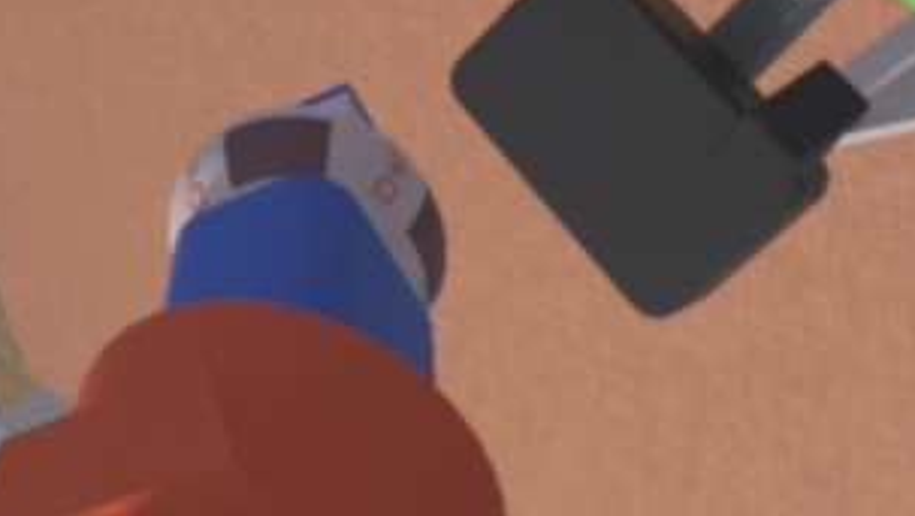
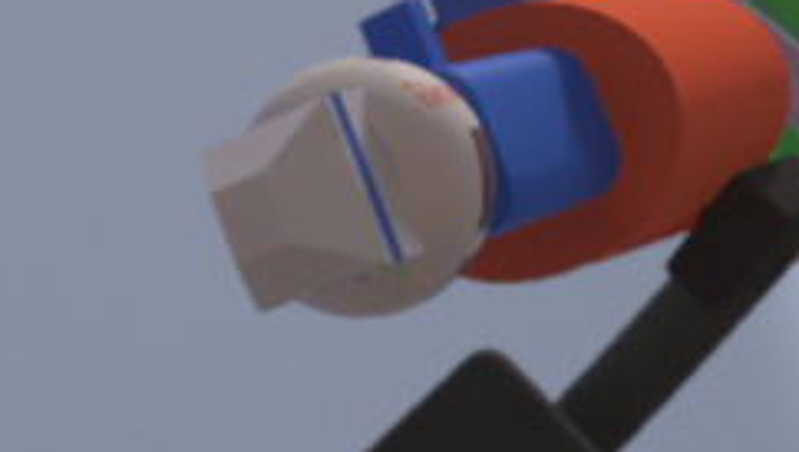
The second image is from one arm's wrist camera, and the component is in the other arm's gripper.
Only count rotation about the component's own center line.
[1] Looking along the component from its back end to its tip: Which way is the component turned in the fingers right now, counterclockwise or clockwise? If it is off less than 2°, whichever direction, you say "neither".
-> counterclockwise
